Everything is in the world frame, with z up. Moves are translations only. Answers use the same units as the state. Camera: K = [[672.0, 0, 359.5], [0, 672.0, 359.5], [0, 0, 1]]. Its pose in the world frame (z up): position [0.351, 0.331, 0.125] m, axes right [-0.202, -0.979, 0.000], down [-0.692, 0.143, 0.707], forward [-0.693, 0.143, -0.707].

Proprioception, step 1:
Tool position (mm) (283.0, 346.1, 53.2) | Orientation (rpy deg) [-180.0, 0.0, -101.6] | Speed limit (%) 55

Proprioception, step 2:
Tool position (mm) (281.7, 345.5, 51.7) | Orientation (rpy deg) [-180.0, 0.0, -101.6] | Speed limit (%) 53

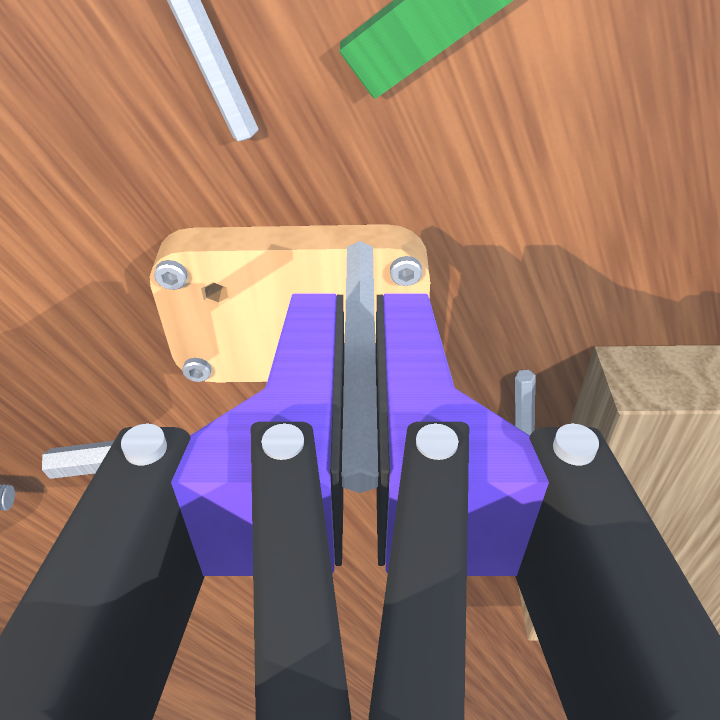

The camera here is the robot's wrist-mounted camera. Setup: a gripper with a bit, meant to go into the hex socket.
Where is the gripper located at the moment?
(281.7, 345.5, 51.7)
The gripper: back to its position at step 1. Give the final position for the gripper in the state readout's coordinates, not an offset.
(283.0, 346.1, 53.2)
